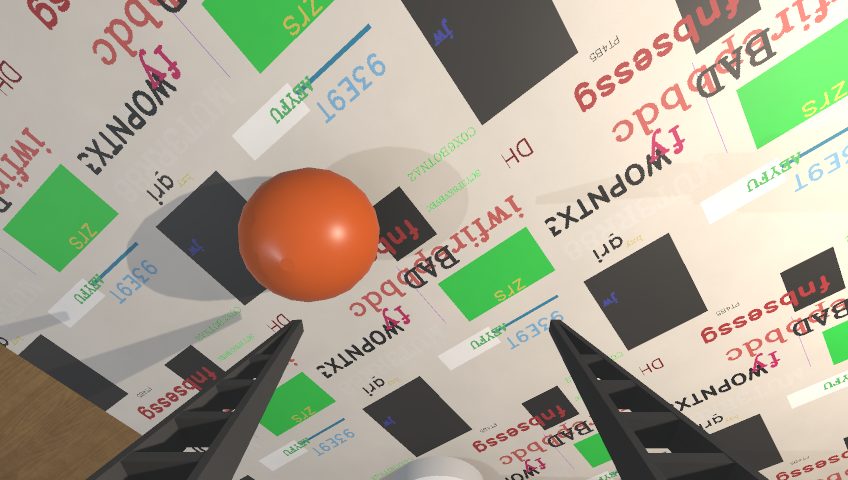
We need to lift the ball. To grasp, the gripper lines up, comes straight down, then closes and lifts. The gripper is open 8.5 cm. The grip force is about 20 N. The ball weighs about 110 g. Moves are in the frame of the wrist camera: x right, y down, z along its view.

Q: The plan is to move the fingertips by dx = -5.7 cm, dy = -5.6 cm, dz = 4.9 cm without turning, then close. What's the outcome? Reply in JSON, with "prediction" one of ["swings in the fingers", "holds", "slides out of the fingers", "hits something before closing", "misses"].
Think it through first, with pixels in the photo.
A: Open fingertips: (224, 186) and (395, 185)
Their height above the table: 3.9 cm
Way in: clear.
The fingers overlap it by 2.0 cm from their tips.
They meet a corner or a slope.
That's too steep for friction to hold.
Answer: {"prediction": "slides out of the fingers"}

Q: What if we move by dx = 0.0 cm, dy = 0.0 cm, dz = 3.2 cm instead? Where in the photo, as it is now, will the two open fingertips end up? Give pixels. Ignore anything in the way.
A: (330, 306) and (521, 306)

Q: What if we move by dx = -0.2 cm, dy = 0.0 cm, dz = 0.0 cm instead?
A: (298, 325) and (544, 325)
